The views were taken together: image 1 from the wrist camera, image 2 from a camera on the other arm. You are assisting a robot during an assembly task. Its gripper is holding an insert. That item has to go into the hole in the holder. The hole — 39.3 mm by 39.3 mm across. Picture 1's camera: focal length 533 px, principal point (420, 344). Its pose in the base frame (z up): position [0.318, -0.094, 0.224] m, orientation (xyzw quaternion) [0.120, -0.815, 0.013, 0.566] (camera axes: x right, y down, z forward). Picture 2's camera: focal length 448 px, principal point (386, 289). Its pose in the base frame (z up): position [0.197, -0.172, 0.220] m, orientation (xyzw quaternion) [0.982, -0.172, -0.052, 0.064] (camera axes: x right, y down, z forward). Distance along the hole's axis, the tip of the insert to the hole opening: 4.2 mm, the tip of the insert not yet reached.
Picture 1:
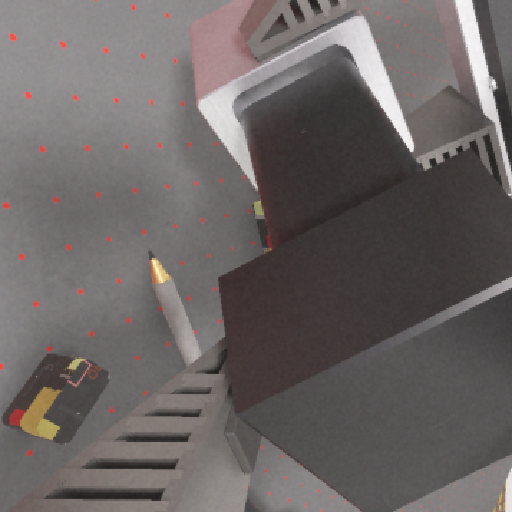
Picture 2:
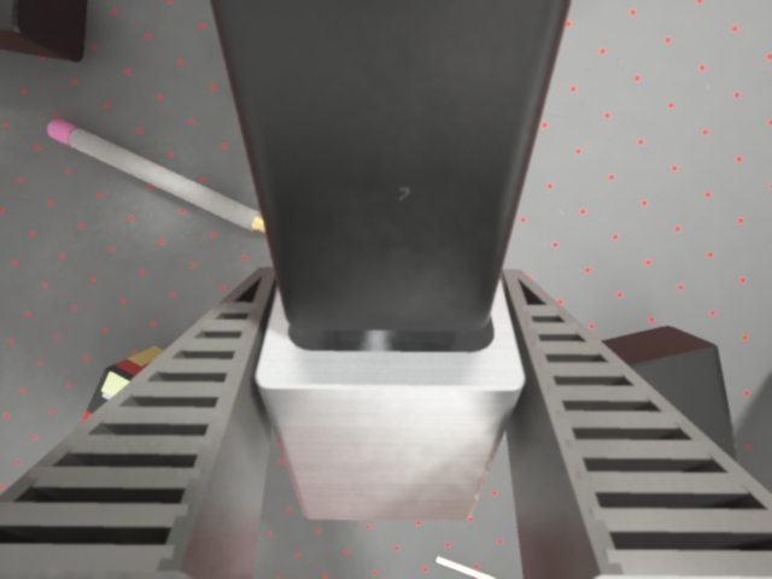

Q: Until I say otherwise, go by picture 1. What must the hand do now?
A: It's lined up and straight, so push it straight in.

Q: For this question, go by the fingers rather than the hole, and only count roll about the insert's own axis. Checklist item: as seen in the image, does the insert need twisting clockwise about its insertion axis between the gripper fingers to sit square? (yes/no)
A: Yes

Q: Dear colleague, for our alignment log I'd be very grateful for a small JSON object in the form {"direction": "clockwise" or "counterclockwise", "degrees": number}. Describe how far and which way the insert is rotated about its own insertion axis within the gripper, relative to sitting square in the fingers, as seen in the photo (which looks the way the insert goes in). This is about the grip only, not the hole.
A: {"direction": "counterclockwise", "degrees": 20}

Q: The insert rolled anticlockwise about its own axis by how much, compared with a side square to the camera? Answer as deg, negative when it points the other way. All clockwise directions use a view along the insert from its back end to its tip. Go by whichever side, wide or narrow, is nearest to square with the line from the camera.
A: 5
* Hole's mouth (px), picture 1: (316, 128)
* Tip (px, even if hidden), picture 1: (321, 136)
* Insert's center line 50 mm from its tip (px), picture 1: (360, 226)
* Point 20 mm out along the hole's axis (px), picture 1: (329, 159)
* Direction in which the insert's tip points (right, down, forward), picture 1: [-0.32, -0.71, 0.63]
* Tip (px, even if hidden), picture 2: (387, 263)
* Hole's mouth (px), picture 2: (391, 277)
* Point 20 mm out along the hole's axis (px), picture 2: (392, 197)
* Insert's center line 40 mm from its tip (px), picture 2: (389, 54)
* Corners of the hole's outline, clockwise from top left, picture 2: (310, 221), (471, 222), (499, 352), (283, 350)
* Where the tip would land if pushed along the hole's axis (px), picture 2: (387, 278)
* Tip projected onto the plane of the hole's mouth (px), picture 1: (318, 130)

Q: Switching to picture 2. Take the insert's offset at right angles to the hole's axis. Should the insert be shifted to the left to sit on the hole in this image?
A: No

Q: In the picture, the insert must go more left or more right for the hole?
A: More right
